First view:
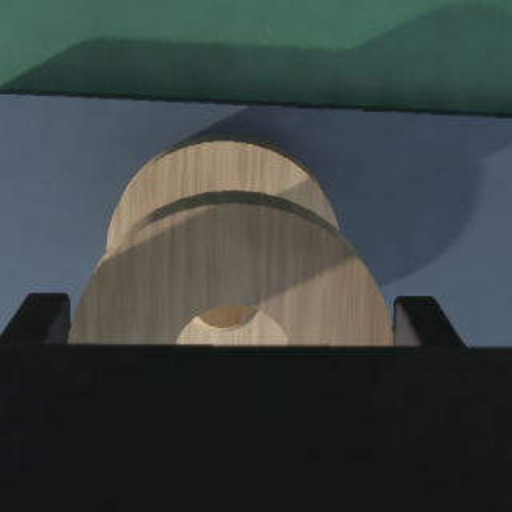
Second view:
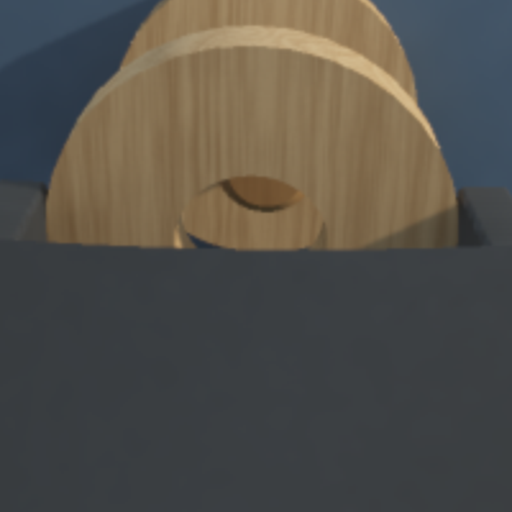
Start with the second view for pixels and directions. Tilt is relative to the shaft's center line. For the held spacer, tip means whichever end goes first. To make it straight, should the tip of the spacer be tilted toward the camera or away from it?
The tip should be tilted 2° away from the camera.
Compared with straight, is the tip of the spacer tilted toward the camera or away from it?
The tip is tilted 2° toward the camera.
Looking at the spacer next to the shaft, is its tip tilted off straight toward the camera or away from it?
Its tip is tilted off toward the camera.
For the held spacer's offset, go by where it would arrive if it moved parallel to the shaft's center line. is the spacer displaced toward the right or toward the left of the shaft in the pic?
toward the left
